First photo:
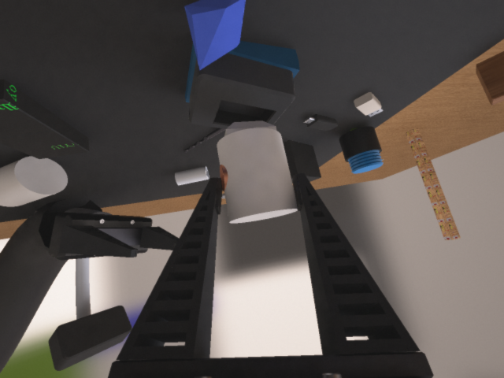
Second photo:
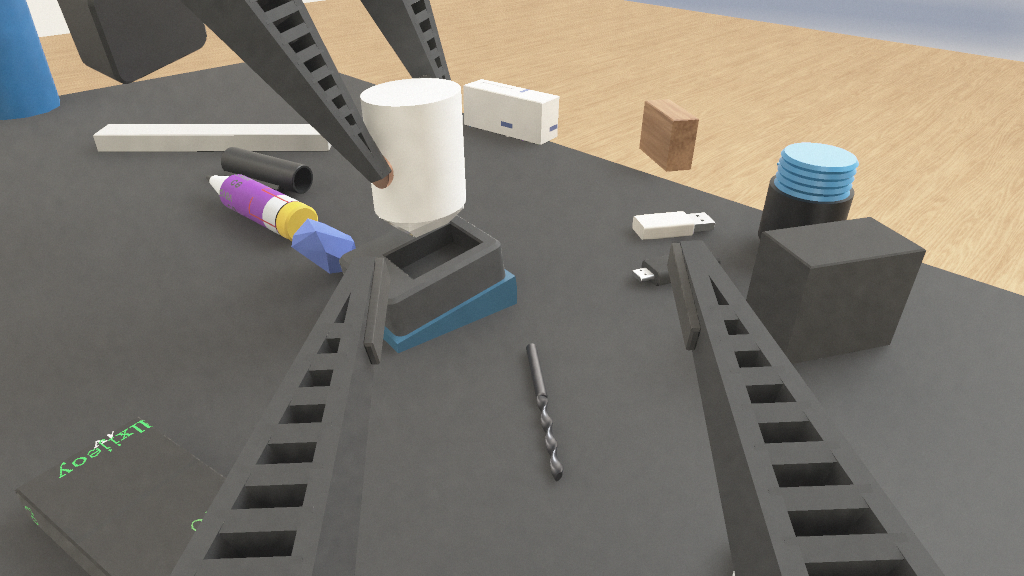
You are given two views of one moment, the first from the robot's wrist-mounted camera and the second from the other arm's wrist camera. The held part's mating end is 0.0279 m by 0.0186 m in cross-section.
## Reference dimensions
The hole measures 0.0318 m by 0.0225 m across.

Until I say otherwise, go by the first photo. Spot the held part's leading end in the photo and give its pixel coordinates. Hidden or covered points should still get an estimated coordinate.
(246, 126)

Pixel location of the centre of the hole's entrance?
(243, 117)

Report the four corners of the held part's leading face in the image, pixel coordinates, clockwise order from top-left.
(233, 122), (262, 120), (257, 130), (231, 132)

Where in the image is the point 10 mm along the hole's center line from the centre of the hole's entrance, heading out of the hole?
(243, 132)

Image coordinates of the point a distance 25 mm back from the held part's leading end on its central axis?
(254, 166)

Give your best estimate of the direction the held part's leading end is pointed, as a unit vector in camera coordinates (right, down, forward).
[-0.18, -0.96, 0.23]

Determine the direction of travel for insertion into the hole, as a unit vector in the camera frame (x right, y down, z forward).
[-0.04, -0.96, 0.27]

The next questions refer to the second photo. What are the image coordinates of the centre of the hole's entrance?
(432, 248)

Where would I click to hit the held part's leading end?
(423, 226)

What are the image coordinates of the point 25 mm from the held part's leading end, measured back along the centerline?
(417, 166)

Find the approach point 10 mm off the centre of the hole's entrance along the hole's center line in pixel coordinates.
(427, 227)

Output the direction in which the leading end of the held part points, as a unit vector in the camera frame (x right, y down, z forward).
[0.01, 0.85, 0.53]

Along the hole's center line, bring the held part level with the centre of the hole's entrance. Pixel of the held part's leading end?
(427, 244)

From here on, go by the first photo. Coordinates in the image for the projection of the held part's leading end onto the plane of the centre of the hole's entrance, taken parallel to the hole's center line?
(245, 113)

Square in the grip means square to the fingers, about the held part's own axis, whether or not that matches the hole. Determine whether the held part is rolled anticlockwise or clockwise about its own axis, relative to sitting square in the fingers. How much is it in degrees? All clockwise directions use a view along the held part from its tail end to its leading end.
14° clockwise

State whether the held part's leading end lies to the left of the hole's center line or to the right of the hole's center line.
right

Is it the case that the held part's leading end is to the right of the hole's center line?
yes

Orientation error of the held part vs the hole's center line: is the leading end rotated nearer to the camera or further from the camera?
nearer

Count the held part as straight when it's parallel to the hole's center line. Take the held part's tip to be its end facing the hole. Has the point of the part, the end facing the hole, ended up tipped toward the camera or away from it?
Toward the camera

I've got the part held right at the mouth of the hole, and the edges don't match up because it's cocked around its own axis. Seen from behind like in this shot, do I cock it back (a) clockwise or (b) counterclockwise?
a

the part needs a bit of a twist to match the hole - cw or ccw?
cw

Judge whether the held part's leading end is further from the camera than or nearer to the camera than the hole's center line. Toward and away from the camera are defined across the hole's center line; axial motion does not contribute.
nearer

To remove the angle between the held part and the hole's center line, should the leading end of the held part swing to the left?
no

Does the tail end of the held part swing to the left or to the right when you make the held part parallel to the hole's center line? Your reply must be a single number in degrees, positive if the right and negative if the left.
-8

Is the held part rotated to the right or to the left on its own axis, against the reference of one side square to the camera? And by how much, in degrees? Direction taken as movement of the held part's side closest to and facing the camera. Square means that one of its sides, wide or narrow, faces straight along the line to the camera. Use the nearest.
16° right
